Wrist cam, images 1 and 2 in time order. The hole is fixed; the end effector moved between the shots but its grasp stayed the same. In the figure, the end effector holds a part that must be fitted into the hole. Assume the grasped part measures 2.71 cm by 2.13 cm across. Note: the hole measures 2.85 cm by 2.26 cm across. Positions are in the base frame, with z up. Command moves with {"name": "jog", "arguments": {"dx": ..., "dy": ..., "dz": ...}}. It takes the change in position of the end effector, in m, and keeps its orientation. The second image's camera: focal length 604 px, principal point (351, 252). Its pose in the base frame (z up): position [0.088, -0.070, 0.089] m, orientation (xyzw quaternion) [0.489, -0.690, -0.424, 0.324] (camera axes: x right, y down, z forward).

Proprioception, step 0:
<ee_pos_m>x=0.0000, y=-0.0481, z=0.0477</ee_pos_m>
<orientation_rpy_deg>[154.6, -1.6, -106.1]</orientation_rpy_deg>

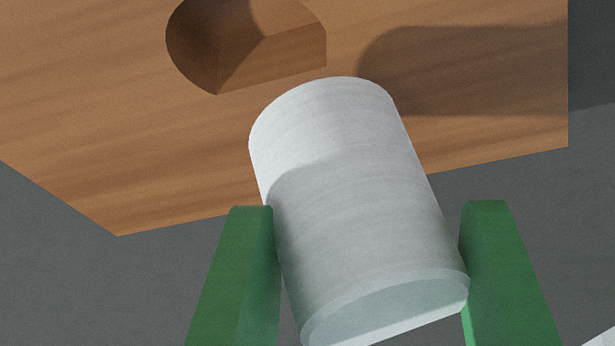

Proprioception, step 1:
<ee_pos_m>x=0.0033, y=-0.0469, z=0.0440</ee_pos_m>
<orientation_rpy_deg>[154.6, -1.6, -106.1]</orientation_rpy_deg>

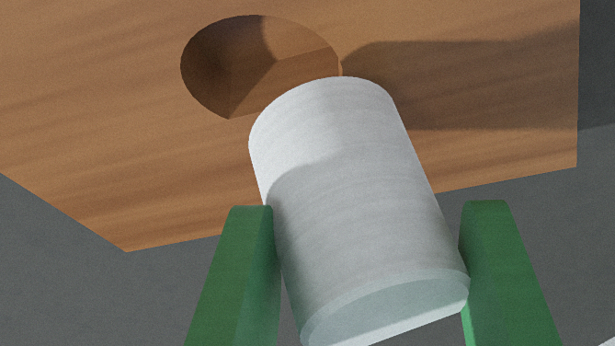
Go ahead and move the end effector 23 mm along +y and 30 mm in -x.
{"name": "jog", "arguments": {"dx": -0.0300, "dy": 0.0230, "dz": 0.0000}}

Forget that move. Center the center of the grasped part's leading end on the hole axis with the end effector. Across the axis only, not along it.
{"name": "jog", "arguments": {"dx": 0.0077, "dy": 0.0083, "dz": 0.0000}}
